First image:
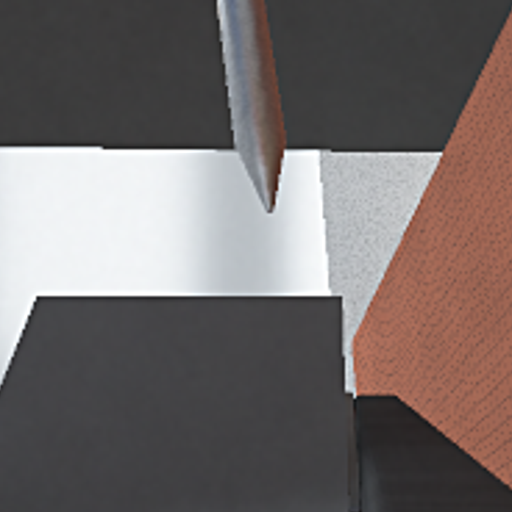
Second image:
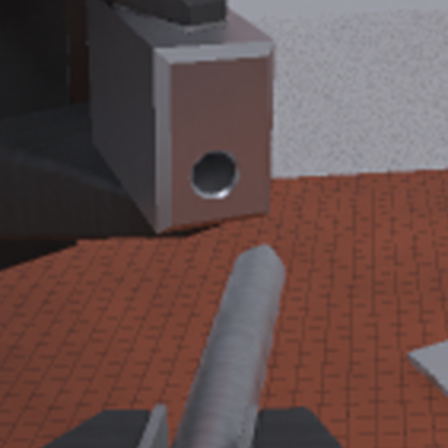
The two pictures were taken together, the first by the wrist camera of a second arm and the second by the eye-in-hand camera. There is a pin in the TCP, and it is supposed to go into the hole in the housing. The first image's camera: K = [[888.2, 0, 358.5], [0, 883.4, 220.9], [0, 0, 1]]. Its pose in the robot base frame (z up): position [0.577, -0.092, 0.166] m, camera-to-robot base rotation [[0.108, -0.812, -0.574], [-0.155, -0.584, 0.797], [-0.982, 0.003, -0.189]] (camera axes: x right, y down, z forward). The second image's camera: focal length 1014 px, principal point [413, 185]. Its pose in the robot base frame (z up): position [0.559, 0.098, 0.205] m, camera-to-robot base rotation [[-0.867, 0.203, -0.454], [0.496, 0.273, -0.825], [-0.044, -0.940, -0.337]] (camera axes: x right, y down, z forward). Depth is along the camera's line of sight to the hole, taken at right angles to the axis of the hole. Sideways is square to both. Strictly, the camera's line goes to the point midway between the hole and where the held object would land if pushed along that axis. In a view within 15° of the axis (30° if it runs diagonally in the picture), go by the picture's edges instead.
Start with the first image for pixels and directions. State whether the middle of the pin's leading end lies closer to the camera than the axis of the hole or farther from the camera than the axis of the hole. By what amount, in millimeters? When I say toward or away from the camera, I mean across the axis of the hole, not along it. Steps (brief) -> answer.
The first image: tip at [270, 211], hole at [250, 348]
The second image: tip at [265, 247], hole at [215, 174]
Let g be the gap along the axis, d the offset away from the first image's camera, and s the offset to the right in the first image
s ≈ 0.7 mm
In the first image it looks 15.5 mm out along the axis: 0.69 g - 0.72 d = 15.5
In the second image it looks 10.6 mm out along the axis: 0.51 g + 0.46 d + 0.73 s = 10.6
Solving: g = 21.0 mm, d = -1.4 mm
Answer: Closer, 1.4 mm

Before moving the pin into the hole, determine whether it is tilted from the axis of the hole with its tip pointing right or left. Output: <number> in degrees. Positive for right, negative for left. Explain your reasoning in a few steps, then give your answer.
Tip at [270, 211]
20 mm back along its center line: [250, 68]
If it were straight, that would be at [277, 124]
The difference has a component of 31.2 px left
At about 7.97 px/mm, that's 31.2 / 7.97 = 3.9 mm
Its back end leans asin(3.9 / 20) = 11° that way, so its tip points right
Answer: 11

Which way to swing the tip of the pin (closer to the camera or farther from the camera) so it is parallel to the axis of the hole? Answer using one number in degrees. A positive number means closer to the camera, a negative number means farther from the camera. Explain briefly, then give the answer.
Tip at [270, 211]
20 mm back along its center line: [250, 68]
If it were straight, that would be at [277, 124]
The difference has a component of 61.9 px closer to the camera
At about 7.03 px/mm, that's 61.9 / 7.03 = 8.8 mm
Its back end leans asin(8.8 / 20) = 26° that way, so its tip points farther from the camera
Answer: 26

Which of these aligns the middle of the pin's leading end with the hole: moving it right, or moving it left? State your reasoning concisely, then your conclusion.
Tip at [270, 211], hole at [250, 348]
Gap along the axis ≈ 21.0 mm
Pushed straight in, it lands at [259, 339]
Its miss has a component of 7.7 px right
Scale that way ≈ 10.77 px/mm
Offset = 7.7 / 10.77 = 0.7 mm
Answer: Left
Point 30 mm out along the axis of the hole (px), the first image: [266, 177]
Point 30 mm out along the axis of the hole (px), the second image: [305, 273]
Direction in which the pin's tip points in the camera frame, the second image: [-0.05, -0.26, 0.96]
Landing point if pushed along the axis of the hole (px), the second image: [207, 181]
